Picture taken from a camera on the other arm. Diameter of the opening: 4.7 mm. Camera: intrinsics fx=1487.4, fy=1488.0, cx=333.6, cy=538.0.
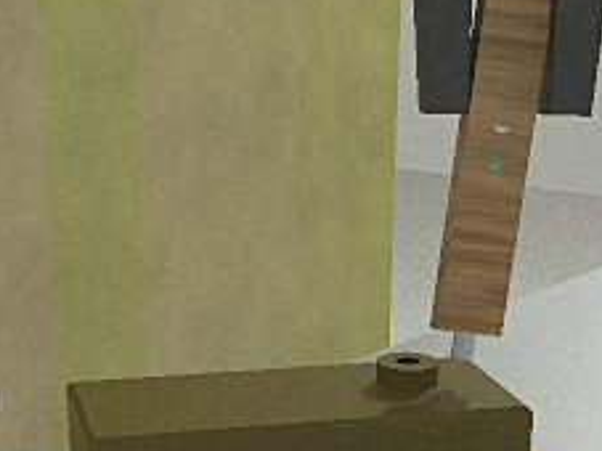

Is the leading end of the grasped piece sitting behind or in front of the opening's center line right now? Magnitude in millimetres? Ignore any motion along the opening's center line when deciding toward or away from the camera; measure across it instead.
behind, 1 mm
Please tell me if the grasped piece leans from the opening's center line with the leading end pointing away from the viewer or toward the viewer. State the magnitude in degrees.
toward, 10°
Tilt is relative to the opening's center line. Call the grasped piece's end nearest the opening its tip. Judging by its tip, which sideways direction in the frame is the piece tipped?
Left
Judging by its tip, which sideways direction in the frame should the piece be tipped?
Right
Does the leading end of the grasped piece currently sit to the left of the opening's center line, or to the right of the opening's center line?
right
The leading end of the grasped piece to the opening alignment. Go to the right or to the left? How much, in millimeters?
left, 10 mm
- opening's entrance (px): [407, 361]
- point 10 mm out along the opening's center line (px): [409, 307]
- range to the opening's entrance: 27.3 cm
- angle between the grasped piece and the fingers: 7°
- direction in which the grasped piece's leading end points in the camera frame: [-0.13, 0.96, 0.23]
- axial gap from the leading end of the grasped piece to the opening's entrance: 1 mm
